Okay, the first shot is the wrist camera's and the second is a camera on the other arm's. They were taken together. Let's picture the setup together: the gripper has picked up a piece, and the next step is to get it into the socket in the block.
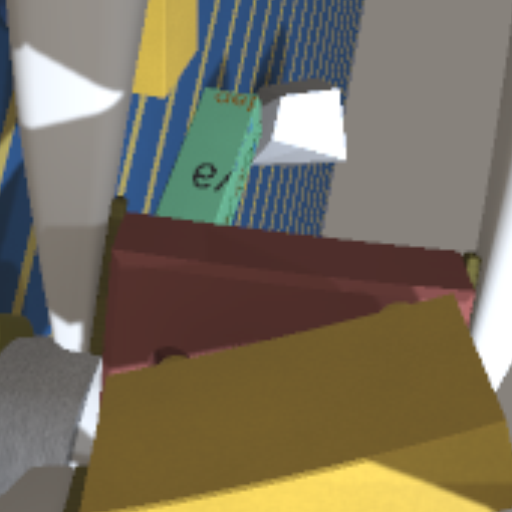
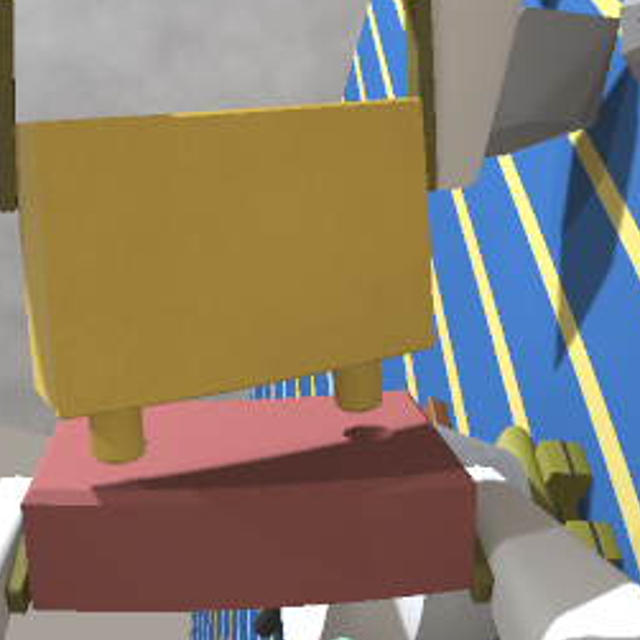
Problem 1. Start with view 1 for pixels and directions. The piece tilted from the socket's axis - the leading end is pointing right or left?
left
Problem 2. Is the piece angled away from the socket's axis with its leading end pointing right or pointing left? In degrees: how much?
left, 2 degrees
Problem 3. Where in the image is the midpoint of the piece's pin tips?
(287, 347)
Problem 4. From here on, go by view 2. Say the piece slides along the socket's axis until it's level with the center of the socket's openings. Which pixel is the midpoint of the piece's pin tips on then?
(246, 462)
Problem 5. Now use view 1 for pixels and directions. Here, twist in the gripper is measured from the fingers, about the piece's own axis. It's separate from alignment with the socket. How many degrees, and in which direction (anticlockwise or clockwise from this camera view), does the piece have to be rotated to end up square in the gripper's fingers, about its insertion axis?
12°, clockwise
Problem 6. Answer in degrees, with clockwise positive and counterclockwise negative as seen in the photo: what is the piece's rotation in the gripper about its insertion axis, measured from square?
-12°
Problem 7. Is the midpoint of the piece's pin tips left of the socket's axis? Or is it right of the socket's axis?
right
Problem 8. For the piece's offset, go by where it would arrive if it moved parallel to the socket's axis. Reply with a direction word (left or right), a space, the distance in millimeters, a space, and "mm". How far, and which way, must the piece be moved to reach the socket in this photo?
left 1 mm
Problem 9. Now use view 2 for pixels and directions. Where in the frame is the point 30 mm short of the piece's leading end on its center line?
(228, 189)
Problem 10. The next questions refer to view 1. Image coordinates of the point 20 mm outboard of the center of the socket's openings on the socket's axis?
(278, 455)
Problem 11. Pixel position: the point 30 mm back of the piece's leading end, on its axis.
(299, 471)
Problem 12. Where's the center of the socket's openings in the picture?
(278, 379)
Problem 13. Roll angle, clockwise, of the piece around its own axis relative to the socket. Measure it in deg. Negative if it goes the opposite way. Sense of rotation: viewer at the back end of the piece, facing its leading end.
-22
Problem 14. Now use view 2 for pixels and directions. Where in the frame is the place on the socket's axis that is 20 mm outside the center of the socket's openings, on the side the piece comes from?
(241, 292)
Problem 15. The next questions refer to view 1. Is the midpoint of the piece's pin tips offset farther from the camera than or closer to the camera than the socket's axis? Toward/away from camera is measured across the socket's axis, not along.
closer
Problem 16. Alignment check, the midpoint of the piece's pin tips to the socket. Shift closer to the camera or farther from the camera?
farther
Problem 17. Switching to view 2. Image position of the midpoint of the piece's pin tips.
(245, 432)
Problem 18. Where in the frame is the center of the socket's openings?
(246, 440)
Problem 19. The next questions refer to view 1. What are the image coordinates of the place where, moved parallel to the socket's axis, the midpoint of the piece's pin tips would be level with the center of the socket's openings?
(287, 334)
